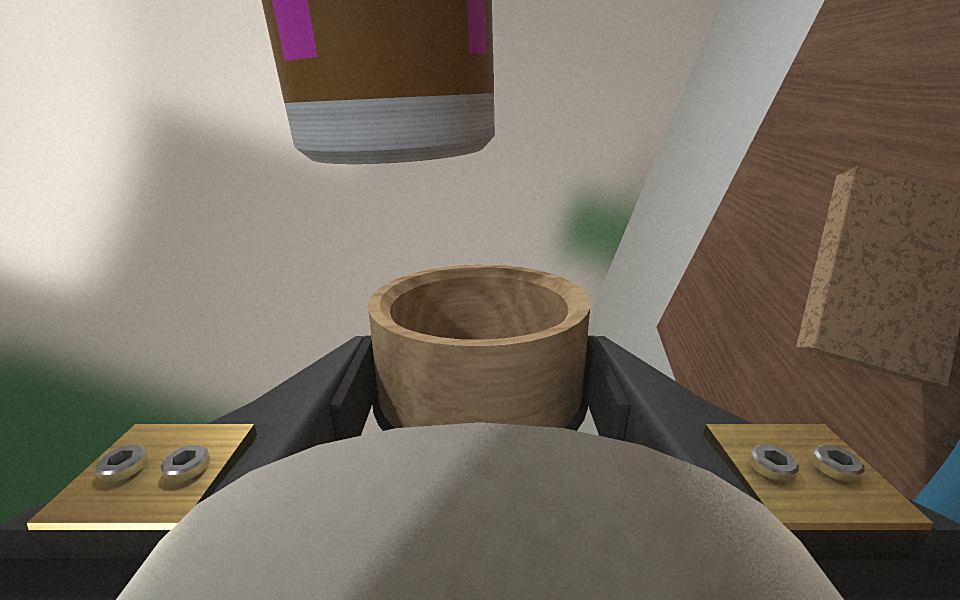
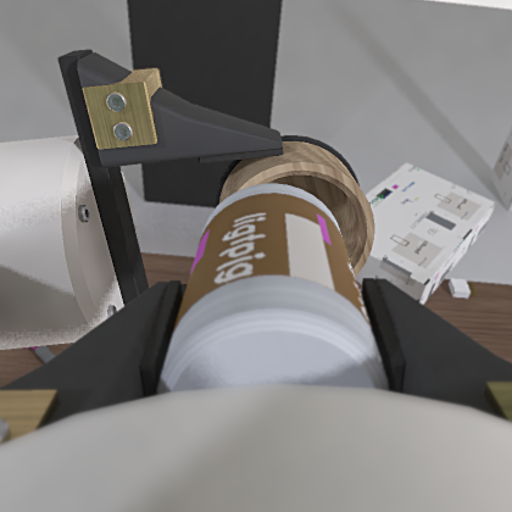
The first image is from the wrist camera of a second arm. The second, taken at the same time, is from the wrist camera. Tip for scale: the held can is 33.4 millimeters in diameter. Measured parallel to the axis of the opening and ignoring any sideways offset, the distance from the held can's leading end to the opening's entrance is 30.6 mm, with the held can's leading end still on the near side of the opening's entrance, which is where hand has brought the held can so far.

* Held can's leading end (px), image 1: (399, 151)
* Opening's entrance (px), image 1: (479, 295)
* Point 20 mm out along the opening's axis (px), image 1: (478, 203)
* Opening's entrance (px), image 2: (297, 238)
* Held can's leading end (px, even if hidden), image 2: (271, 247)
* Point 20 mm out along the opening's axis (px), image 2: (307, 270)
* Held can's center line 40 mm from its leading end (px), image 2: (272, 349)
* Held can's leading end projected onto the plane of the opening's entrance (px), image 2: (262, 200)
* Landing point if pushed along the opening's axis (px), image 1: (411, 312)
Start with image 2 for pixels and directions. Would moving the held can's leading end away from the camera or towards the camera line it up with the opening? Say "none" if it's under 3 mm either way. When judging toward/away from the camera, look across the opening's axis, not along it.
Away
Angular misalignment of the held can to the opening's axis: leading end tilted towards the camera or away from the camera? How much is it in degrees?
Away, 2 degrees
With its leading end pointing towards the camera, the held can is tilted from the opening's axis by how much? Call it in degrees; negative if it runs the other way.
-2
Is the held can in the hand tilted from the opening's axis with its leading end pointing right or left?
Right
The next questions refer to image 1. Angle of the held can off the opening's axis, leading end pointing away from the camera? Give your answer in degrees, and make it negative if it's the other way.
+4
